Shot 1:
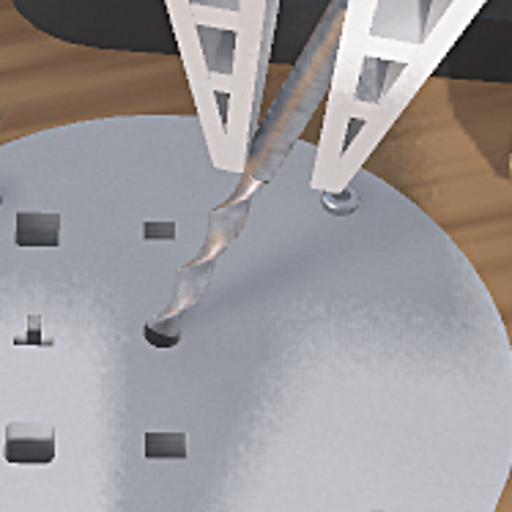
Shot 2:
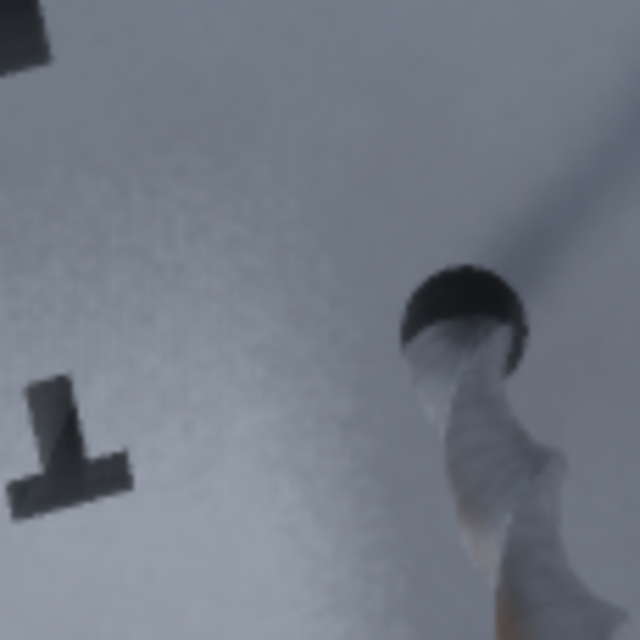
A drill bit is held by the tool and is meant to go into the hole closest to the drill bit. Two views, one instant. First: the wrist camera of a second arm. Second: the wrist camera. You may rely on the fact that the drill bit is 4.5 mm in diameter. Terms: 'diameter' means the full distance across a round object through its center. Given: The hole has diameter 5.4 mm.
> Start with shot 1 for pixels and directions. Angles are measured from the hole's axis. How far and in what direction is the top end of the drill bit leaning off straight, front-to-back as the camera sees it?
3° away from the camera
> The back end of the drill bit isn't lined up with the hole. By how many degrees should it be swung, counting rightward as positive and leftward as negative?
-16°
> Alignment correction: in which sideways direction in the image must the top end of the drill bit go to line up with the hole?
Left
